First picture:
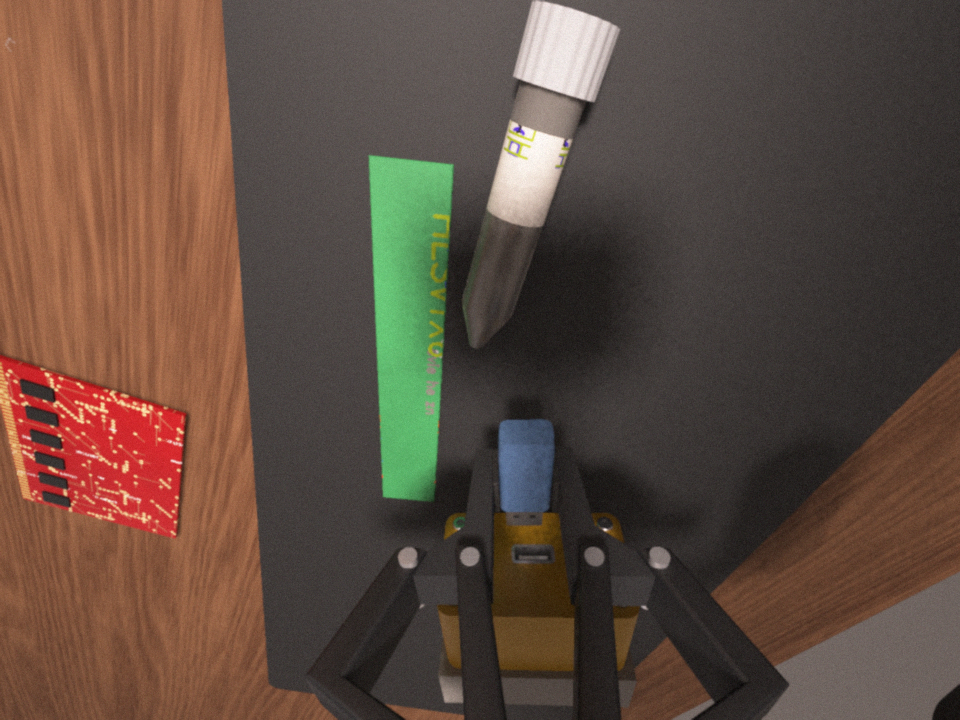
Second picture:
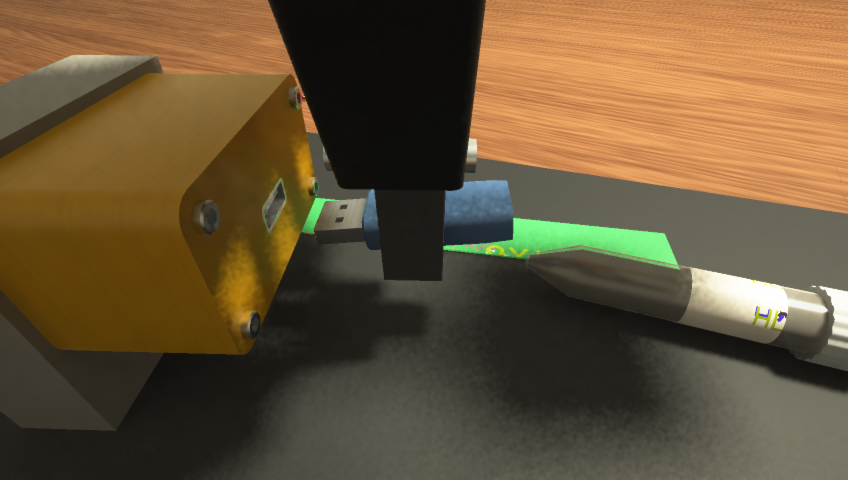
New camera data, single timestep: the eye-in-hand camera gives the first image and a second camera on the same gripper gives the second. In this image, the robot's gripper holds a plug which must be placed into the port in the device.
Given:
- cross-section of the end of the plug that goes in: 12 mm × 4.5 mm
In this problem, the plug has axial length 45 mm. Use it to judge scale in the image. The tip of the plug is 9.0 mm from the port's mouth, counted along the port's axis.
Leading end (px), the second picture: (321, 222)
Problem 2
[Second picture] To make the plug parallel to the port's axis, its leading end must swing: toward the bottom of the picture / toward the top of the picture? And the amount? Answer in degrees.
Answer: 5° up
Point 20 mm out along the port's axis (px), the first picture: (533, 516)
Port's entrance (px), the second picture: (275, 204)
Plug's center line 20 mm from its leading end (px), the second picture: (401, 216)
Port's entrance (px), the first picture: (533, 553)
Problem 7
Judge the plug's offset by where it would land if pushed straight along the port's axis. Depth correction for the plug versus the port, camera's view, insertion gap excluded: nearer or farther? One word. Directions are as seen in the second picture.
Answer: nearer
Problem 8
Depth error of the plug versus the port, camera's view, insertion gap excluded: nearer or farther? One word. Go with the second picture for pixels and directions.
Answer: farther
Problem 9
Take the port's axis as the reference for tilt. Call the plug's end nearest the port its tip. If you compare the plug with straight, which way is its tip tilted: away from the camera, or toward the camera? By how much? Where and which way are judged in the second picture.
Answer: Away from the camera, 4 degrees
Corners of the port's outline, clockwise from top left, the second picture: (280, 181), (285, 198), (268, 229), (263, 211)
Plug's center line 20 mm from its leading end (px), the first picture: (524, 485)
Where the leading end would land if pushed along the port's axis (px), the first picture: (523, 535)
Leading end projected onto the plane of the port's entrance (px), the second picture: (285, 221)
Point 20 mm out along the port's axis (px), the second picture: (361, 205)
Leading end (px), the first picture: (523, 519)
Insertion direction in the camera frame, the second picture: [-1.00, -0.02, 0.03]
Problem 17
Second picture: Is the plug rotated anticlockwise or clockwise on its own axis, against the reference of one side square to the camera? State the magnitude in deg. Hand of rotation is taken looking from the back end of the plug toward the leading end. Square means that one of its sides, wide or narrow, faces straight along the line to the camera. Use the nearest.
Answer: 36° anticlockwise
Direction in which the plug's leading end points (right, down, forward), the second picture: [-0.99, 0.06, 0.11]
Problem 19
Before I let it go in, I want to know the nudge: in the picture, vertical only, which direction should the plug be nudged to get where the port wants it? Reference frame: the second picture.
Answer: Up
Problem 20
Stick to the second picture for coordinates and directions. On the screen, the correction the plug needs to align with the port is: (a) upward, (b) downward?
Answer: (a) upward
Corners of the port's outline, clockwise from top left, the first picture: (514, 547), (550, 547), (552, 560), (514, 560)
